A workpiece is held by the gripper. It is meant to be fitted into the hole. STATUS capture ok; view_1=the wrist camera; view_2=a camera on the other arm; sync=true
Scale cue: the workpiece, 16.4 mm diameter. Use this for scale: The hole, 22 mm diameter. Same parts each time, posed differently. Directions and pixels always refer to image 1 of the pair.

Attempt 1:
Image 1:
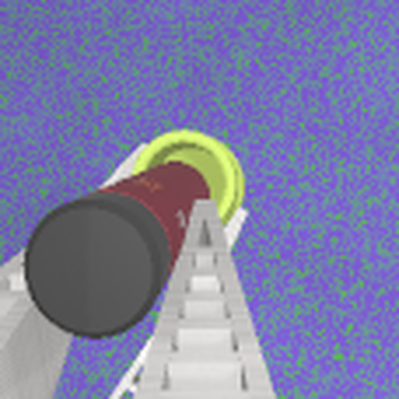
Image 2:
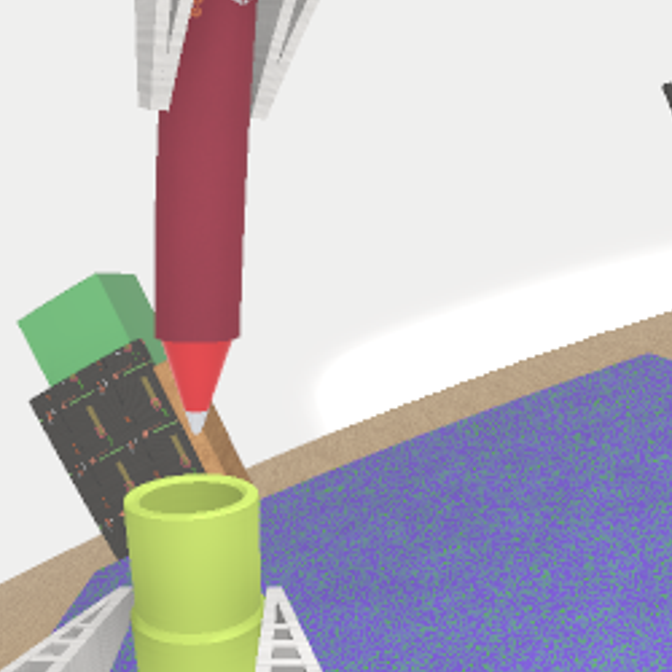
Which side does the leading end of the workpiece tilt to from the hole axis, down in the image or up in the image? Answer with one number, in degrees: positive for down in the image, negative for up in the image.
-5
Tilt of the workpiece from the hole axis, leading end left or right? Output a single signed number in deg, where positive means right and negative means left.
0
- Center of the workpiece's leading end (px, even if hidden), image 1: (182, 190)
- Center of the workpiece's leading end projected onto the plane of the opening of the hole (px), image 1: (187, 190)
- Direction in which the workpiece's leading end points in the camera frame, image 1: [-0.01, -0.10, 1.00]

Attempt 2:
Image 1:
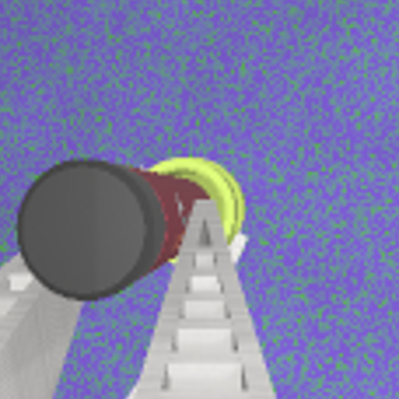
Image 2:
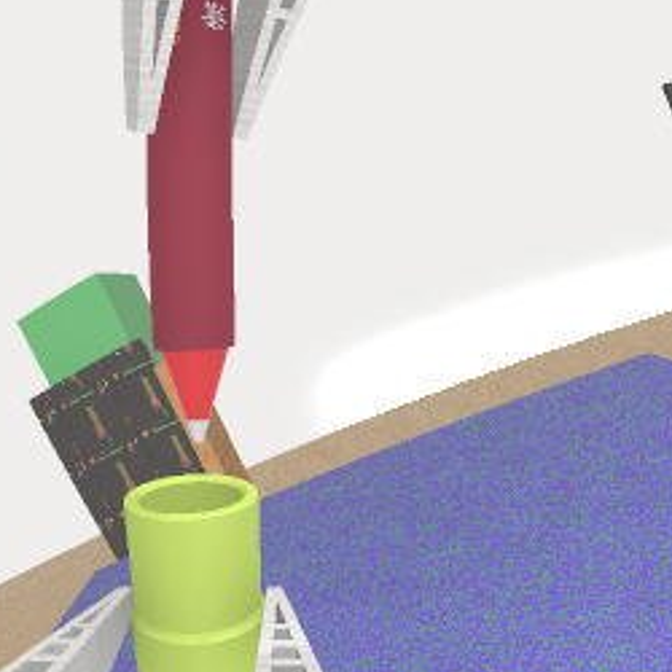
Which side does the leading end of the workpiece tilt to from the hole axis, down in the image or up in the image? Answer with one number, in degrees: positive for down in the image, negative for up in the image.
0
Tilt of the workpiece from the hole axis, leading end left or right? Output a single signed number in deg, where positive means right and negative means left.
0
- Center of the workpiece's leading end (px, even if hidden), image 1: (187, 211)
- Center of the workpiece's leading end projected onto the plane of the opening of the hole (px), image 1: (191, 211)
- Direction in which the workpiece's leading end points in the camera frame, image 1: [0.00, -0.01, 1.00]

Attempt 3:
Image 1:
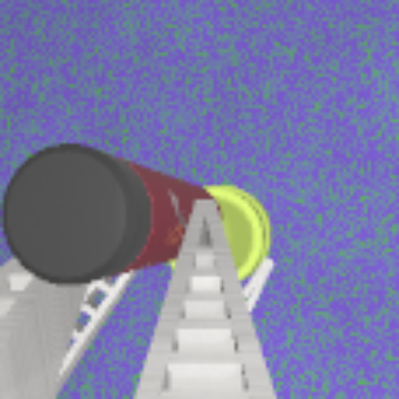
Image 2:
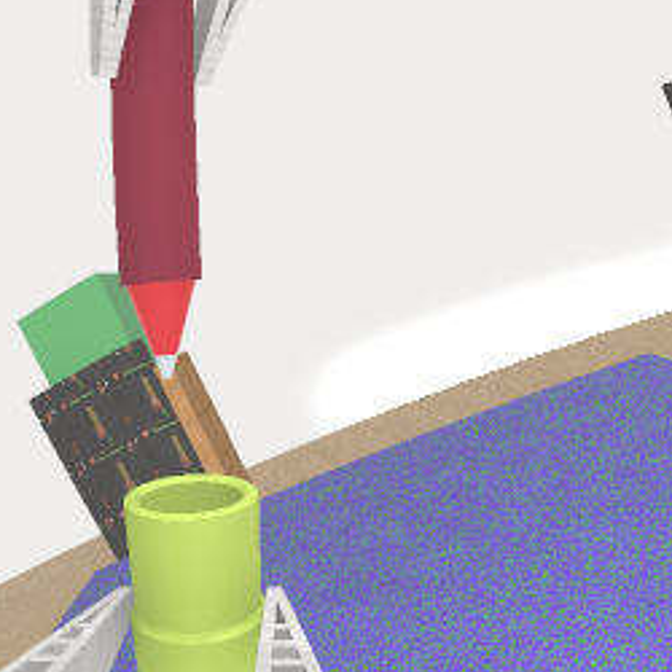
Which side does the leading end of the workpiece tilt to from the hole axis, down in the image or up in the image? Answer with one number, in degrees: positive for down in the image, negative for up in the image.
1
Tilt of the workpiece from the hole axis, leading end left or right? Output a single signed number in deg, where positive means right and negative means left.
1
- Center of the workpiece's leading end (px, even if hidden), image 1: (198, 220)
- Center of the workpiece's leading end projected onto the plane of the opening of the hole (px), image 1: (207, 219)
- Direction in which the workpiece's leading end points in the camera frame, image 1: [0.04, 0.02, 1.00]
